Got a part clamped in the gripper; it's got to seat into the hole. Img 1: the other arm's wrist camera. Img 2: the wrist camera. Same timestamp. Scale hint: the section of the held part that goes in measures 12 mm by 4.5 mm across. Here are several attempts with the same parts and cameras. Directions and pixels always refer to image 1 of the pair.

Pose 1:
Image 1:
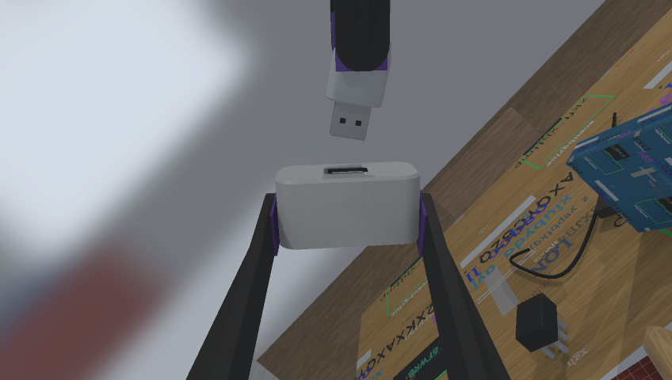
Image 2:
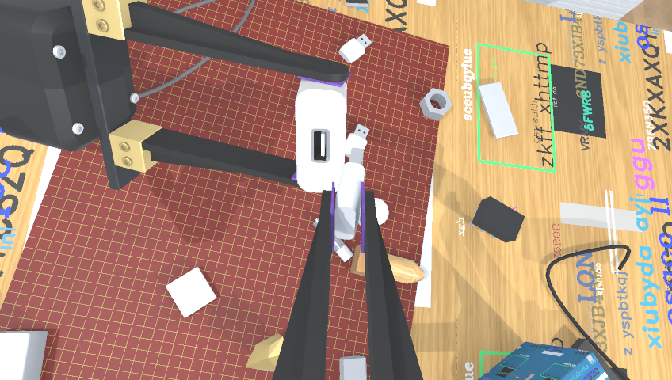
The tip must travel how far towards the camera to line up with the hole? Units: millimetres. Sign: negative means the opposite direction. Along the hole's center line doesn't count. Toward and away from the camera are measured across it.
14

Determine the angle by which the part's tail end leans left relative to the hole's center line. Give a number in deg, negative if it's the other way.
-12

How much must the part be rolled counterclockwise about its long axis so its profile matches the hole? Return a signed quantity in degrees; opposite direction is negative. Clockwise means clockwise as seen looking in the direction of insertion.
0

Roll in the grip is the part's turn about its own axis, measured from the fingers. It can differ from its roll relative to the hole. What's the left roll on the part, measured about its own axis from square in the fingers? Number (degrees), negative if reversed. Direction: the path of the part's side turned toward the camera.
2

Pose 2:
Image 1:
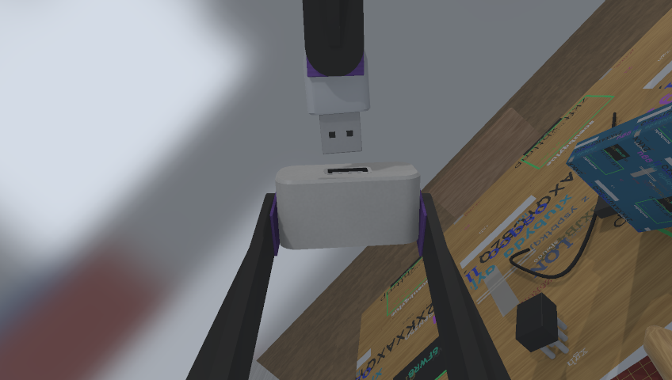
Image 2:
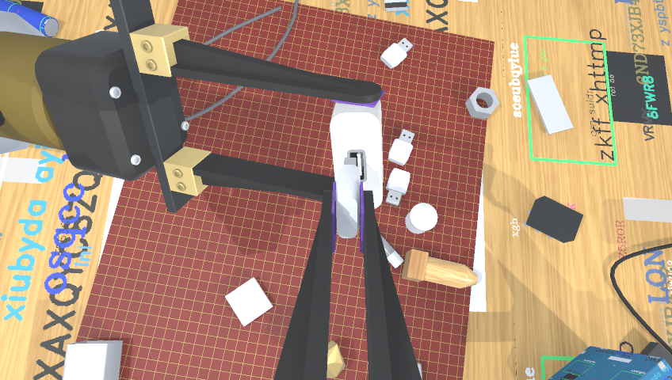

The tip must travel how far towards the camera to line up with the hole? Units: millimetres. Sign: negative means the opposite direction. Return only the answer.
-2

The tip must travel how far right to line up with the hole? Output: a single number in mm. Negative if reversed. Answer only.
2

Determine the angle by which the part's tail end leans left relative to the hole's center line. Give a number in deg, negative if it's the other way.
3

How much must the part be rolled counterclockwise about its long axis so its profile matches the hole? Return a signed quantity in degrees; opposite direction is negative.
3

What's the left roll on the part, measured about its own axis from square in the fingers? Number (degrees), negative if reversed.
-1

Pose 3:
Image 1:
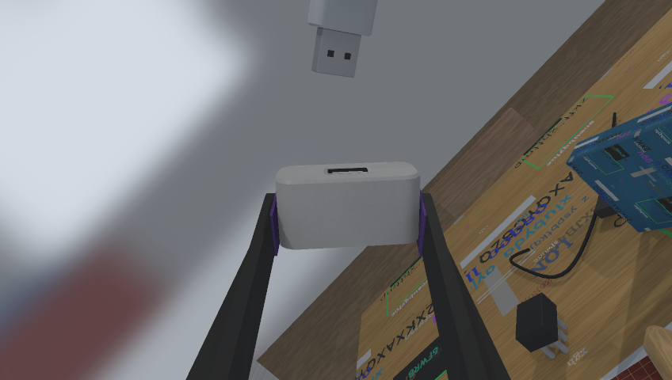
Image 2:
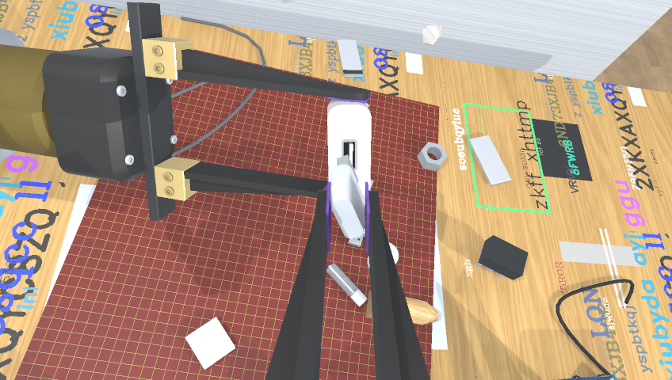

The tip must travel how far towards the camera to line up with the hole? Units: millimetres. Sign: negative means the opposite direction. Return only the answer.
-2

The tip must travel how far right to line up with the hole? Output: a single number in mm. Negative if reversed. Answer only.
4

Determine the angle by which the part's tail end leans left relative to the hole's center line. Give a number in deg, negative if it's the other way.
-11

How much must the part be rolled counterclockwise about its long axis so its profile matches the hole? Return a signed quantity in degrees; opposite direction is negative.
-21

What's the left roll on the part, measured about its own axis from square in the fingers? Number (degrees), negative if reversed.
-21
